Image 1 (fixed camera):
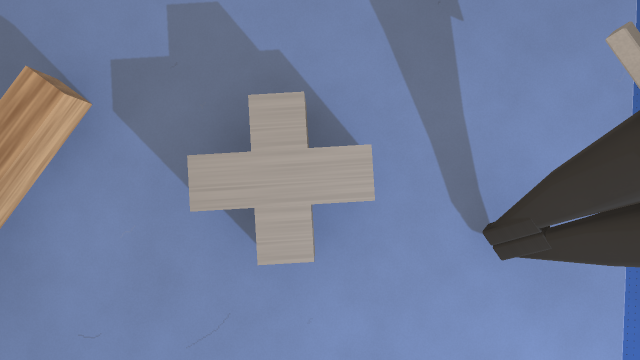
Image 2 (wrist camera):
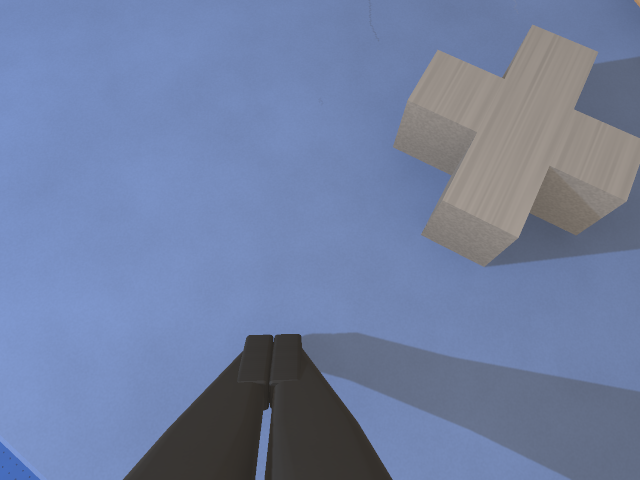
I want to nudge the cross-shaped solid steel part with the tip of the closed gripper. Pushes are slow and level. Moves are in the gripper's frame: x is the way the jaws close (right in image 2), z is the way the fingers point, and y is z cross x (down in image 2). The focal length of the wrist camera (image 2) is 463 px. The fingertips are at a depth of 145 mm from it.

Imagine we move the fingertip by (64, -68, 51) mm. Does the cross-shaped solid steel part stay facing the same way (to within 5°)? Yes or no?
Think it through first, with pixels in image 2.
The push goes from (274, 346) to (442, 116).
In image 2, it goes mostly up.
The center of mass is at (508, 144). Projected to the push's height, it's at (499, 156).
The push's line passes left of the center of mass.
Pushing up, left of the center of mass, turns it clockwise.
Answer: No
